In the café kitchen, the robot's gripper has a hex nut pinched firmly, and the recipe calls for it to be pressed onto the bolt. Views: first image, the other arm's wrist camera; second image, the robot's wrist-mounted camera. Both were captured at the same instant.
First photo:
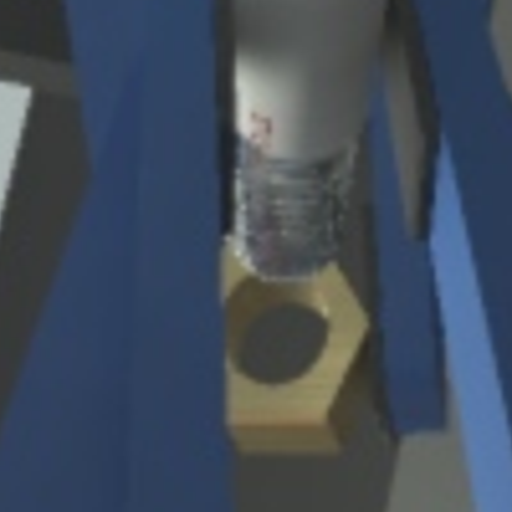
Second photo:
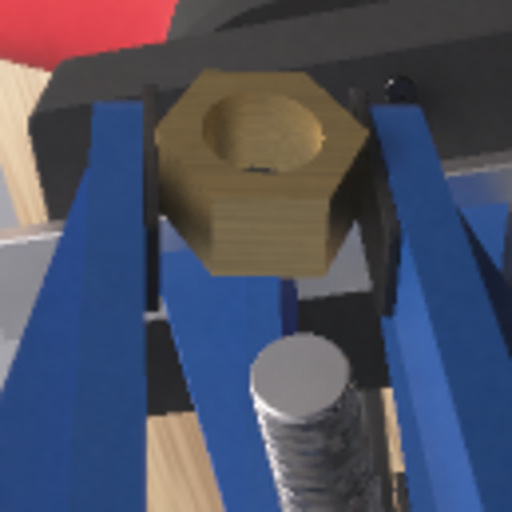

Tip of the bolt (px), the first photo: [283, 226]
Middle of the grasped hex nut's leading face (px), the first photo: [273, 324]
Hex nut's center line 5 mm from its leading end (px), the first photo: [283, 345]
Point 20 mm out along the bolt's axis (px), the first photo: [273, 327]
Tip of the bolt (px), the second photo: [299, 373]
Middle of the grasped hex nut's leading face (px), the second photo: [258, 208]
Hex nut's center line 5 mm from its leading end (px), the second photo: [260, 163]
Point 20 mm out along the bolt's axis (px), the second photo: [256, 203]
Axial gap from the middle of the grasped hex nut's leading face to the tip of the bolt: 19.5 mm
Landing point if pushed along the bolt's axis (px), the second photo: [300, 374]
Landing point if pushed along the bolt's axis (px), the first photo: [283, 226]
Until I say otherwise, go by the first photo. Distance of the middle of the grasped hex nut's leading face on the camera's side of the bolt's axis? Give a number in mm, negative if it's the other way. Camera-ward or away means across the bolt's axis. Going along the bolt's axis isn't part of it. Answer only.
-0.1
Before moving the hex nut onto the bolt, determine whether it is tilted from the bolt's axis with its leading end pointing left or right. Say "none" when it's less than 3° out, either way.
Left
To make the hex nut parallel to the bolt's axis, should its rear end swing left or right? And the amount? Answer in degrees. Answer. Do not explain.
Left, 13°
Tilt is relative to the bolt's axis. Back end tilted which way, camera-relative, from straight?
Away from the camera.
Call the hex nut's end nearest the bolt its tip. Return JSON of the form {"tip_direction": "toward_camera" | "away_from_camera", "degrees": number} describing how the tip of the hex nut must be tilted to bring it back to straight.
{"tip_direction": "away_from_camera", "degrees": 4}
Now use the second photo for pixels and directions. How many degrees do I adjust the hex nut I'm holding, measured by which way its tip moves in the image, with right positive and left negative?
13°
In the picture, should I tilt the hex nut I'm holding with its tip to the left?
No
